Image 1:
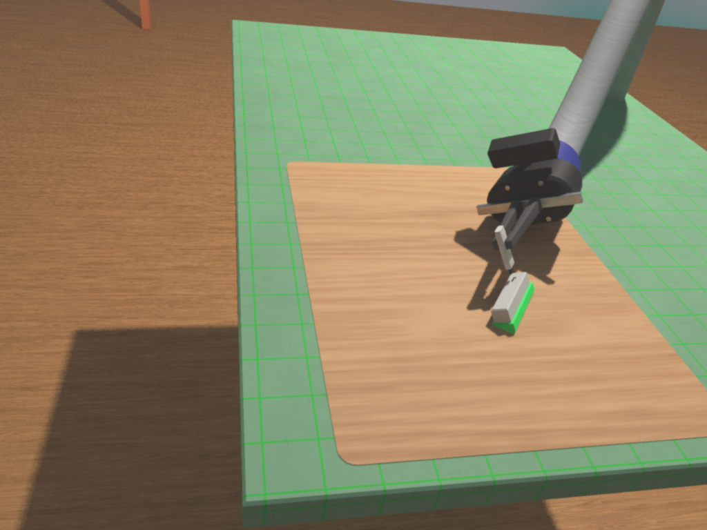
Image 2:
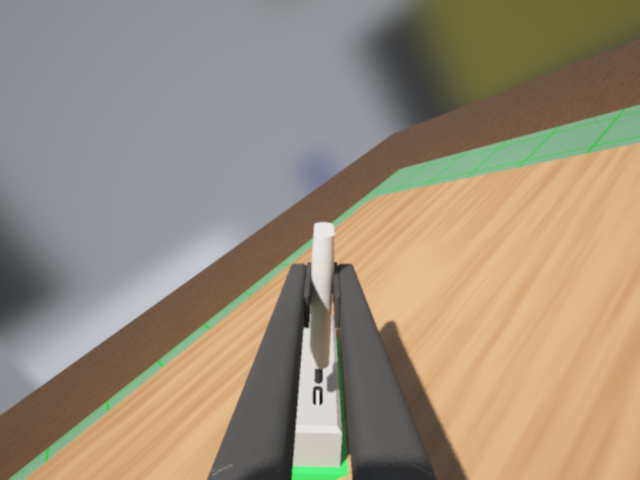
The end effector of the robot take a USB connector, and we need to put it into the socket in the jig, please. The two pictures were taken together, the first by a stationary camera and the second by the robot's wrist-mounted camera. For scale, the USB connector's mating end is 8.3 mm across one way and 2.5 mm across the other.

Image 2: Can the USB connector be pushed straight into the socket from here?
Yes. It's lined up and straight, so guide it straight in.
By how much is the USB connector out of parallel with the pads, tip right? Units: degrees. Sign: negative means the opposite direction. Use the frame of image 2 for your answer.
-2
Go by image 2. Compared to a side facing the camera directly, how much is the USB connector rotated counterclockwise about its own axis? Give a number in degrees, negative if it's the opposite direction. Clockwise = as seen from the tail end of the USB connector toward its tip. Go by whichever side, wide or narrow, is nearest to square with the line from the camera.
1
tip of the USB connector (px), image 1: [511, 272]
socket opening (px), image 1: [513, 279]
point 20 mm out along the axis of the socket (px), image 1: [508, 260]
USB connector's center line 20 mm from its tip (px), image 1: [506, 253]
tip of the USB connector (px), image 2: [318, 375]
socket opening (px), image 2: [317, 395]
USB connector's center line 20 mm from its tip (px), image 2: [320, 316]
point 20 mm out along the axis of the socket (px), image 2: [319, 338]
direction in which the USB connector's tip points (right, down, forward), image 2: [-0.03, 0.95, 0.32]
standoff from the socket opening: 7.2 mm
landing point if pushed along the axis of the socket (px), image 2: [317, 395]
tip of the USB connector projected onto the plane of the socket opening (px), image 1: [513, 279]
